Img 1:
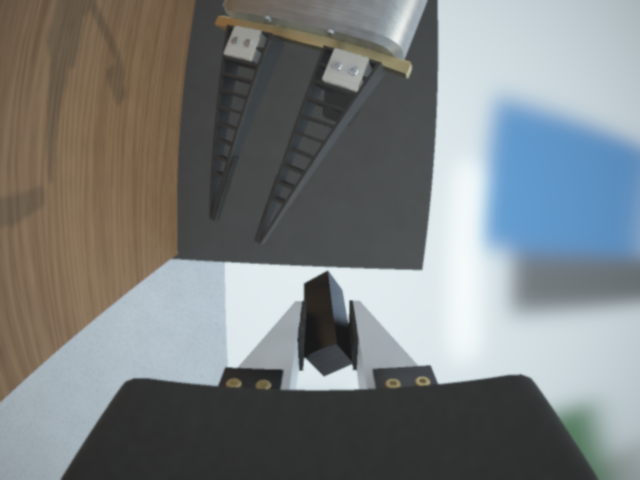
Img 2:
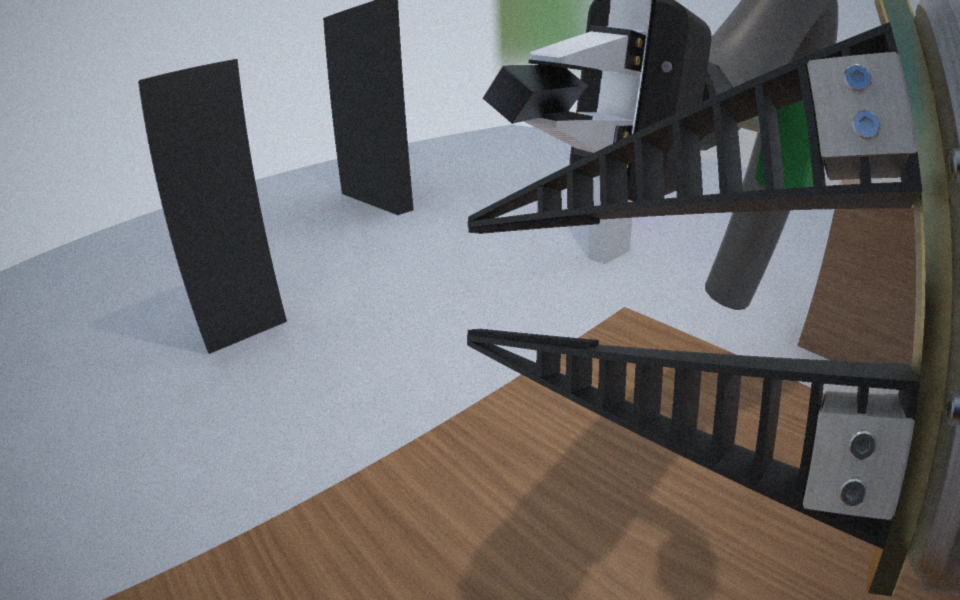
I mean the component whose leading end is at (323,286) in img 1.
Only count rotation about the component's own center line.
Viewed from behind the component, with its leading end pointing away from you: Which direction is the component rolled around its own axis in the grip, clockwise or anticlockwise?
anticlockwise
